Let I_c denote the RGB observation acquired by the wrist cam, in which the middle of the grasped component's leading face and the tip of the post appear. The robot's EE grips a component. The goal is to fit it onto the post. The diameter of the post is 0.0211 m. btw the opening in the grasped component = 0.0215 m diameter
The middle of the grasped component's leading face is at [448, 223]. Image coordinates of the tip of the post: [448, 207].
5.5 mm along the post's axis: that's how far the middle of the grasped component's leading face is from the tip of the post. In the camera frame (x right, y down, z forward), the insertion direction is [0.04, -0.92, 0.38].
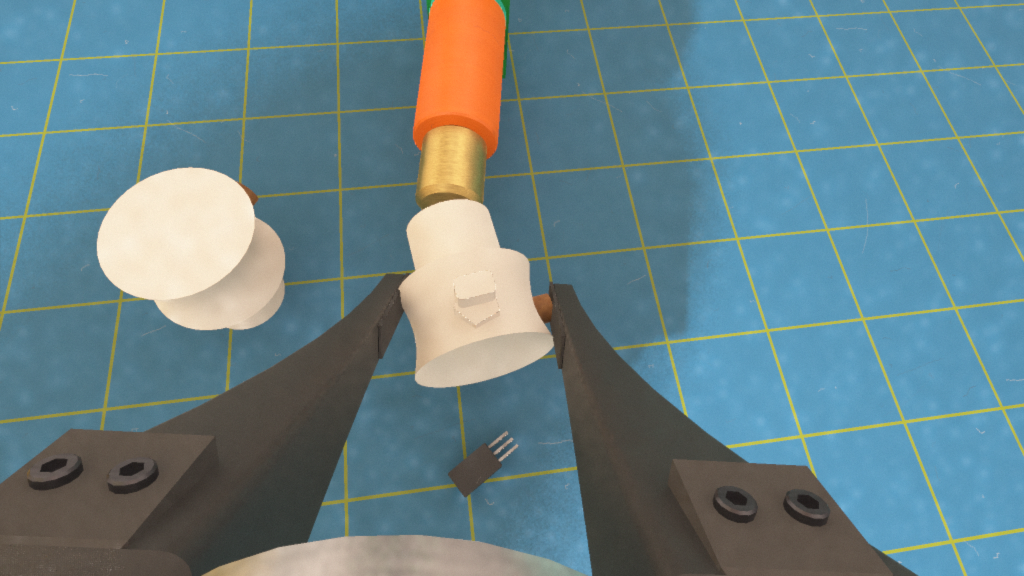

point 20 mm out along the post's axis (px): [442, 265]
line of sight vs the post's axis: 60 degrees
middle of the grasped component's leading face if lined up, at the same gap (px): [447, 223]

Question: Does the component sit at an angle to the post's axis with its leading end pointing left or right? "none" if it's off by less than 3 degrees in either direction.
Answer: left

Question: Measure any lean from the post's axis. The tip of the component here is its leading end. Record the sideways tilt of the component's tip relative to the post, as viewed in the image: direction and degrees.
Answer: Left, 18°
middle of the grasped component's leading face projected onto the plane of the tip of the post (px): [450, 208]
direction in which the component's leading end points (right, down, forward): [-0.27, -0.88, 0.38]

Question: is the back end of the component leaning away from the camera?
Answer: no
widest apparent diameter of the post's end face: 56 px
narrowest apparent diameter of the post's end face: 28 px
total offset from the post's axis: 1 mm
